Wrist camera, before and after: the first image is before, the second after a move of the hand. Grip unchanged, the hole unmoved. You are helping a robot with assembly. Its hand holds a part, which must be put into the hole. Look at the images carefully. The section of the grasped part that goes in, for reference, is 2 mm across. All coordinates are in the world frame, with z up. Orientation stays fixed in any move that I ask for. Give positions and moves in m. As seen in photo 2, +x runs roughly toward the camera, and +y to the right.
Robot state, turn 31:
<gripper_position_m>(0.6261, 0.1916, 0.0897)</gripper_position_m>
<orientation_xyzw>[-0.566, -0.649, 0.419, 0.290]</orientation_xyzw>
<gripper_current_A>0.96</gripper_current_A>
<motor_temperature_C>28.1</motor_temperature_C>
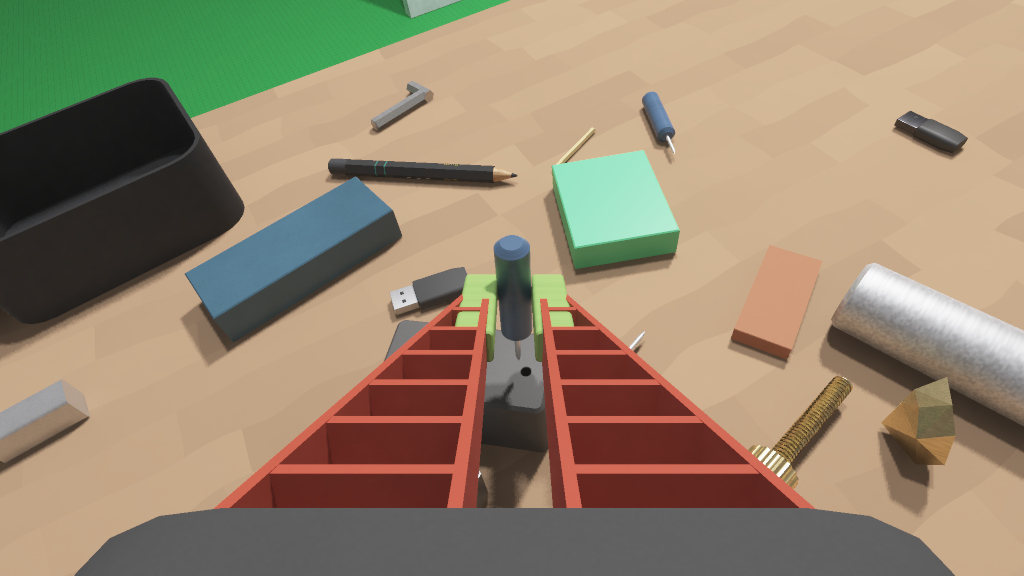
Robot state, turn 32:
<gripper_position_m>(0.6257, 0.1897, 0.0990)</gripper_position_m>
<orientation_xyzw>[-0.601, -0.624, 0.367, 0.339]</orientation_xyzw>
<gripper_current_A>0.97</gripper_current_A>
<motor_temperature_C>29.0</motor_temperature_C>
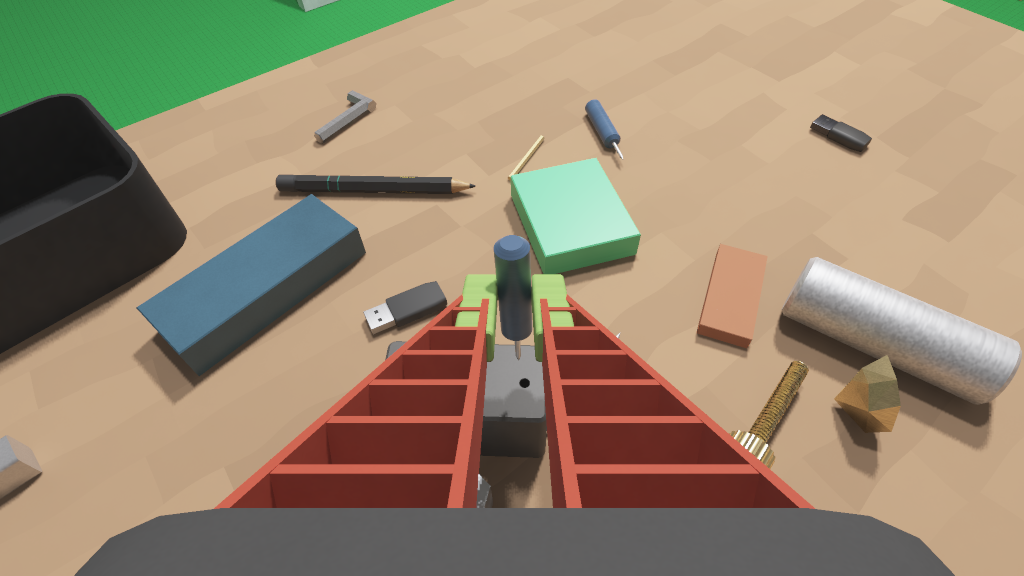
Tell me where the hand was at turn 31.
(0.6261, 0.1916, 0.0897)

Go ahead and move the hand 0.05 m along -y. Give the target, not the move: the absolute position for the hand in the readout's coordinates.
(0.6257, 0.1397, 0.0990)

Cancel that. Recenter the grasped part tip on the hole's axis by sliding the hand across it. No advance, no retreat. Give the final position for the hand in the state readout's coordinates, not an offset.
(0.6258, 0.1918, 0.0990)
